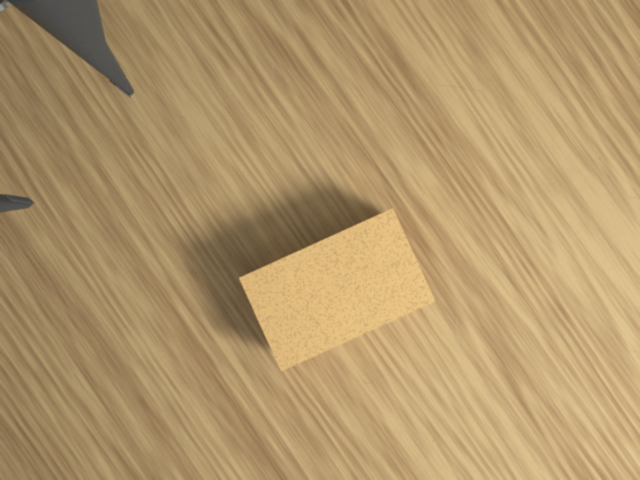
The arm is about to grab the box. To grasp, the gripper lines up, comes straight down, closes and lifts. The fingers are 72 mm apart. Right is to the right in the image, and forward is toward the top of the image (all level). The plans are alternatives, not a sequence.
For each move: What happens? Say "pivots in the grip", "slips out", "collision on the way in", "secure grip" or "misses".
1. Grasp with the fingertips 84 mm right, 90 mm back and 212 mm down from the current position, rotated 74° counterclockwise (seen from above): collision on the way in
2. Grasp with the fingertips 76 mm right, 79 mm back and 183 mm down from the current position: misses
